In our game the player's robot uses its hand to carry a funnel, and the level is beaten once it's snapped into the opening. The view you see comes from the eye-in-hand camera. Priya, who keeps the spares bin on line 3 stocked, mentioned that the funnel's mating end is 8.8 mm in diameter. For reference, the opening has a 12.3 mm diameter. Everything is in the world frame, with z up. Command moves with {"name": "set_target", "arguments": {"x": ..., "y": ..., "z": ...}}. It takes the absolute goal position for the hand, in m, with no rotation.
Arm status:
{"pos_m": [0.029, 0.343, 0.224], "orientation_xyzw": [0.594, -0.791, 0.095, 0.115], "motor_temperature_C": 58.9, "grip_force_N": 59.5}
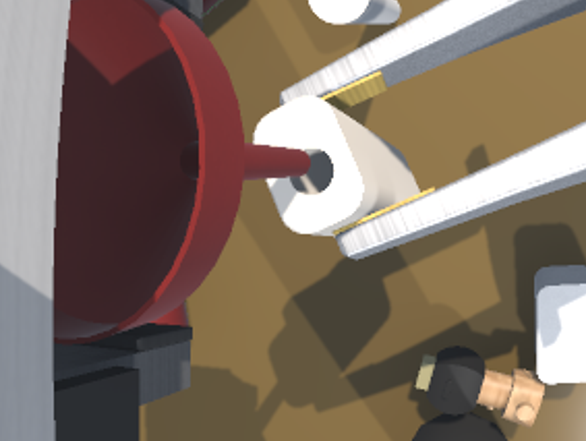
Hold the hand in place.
{"name": "set_target", "arguments": {"x": 0.029, "y": 0.343, "z": 0.224}}
